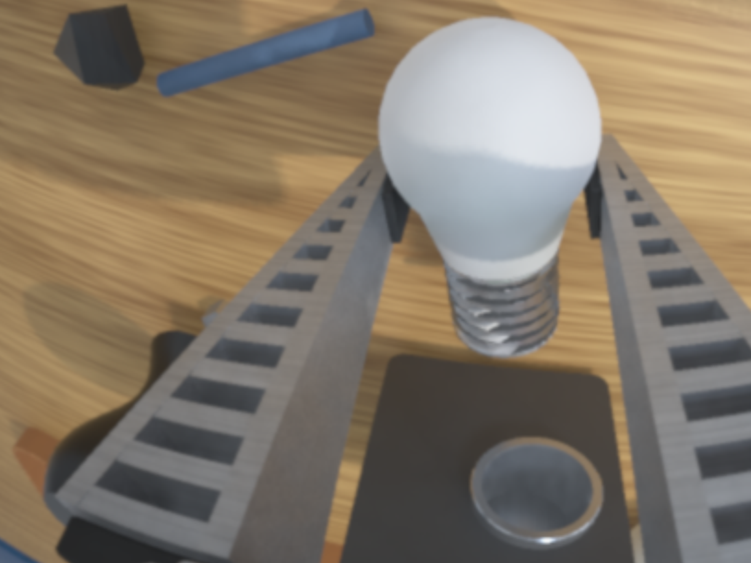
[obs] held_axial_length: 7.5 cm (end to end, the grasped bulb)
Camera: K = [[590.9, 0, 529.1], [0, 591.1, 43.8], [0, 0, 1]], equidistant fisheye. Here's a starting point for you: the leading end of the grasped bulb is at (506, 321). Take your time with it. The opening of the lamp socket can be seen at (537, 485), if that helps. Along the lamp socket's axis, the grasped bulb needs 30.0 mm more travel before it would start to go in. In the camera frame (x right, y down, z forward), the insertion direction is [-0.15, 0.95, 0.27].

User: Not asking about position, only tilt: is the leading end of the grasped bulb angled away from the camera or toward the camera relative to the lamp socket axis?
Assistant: away

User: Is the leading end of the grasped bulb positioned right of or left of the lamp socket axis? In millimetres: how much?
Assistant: left, 16.4 mm

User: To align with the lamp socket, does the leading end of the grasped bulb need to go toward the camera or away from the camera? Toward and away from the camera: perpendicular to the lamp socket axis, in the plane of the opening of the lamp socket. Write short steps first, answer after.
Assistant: Leading end at (506, 321), lamp socket at (537, 485)
Gap along the axis ≈ 30.0 mm
Pushed straight in, it lands at (492, 397)
Its miss has a component of 76.9 px away from the camera
Scale that way ≈ 2.97 px/mm
Offset = 76.9 / 2.97 = 25.9 mm
Answer: toward

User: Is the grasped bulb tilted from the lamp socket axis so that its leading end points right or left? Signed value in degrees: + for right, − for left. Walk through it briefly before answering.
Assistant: Leading end at (506, 321)
50 mm back along its center line: (491, 144)
If it were straight, that would be at (538, 138)
The difference has a component of 43.4 px left
At about 5.02 px/mm, that's 43.4 / 5.02 = 8.6 mm
Its tail end leans asin(8.6 / 50) = 10° that way, so its leading end points right
Answer: 10
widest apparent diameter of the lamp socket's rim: 112 px
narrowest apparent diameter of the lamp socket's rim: 87 px
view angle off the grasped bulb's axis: 43 deg
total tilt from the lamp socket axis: 12 deg
